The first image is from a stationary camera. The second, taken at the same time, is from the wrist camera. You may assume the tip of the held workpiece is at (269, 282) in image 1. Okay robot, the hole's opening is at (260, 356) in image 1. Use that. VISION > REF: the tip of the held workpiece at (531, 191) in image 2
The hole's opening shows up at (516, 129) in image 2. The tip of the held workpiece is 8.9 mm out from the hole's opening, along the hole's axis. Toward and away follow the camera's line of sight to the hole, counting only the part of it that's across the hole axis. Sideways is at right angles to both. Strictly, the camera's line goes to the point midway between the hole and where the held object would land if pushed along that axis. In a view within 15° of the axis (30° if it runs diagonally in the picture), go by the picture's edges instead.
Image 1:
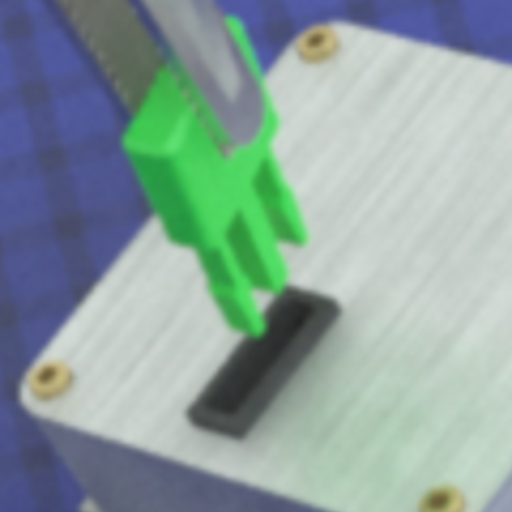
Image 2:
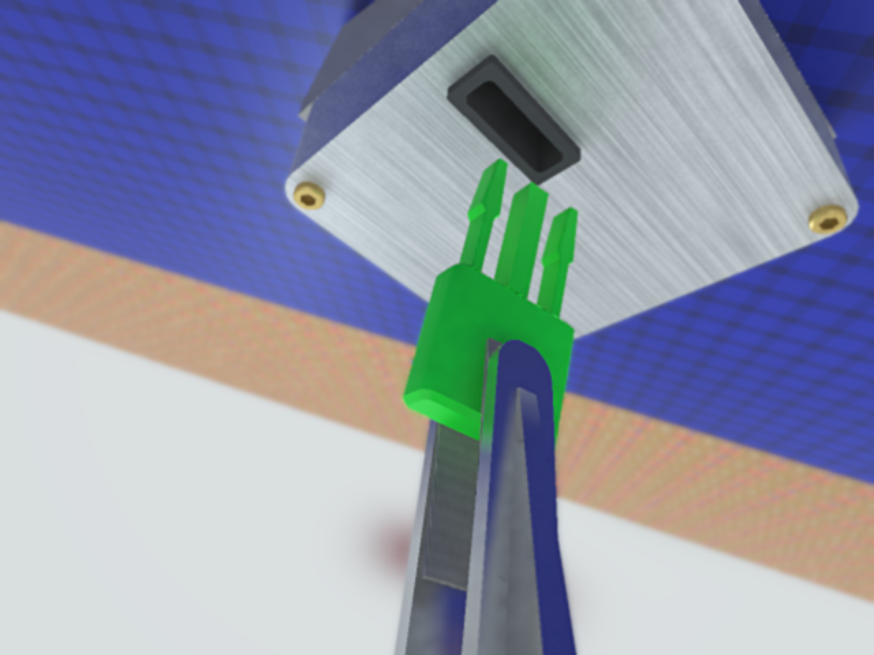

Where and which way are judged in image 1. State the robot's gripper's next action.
Swing the held workpiece's tail end 5 degrees left and 10 degrees farther from the camera, pivoting on its tip. Twist it 12 degrees clockwise, as seen from its tail end. Move the held workpiece 6.5 mm left and 1.9 mm closer to the camera. Then push it straight in.
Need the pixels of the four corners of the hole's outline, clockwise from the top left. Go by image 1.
(287, 296), (319, 306), (233, 417), (201, 407)
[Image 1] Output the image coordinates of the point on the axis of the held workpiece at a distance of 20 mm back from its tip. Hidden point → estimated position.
(230, 193)
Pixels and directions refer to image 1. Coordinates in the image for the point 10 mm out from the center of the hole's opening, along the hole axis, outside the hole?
(230, 309)
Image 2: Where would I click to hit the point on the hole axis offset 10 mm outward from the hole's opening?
(514, 168)
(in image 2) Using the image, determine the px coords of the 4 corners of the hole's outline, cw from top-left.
(462, 98), (490, 77), (566, 158), (538, 174)
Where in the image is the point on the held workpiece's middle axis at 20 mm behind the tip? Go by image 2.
(510, 288)
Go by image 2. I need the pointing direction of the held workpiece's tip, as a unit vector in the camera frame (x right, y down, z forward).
[0.24, -0.86, 0.45]
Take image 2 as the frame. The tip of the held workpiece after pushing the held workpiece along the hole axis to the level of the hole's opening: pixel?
(532, 157)
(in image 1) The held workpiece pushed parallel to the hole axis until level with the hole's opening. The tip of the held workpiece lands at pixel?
(295, 324)
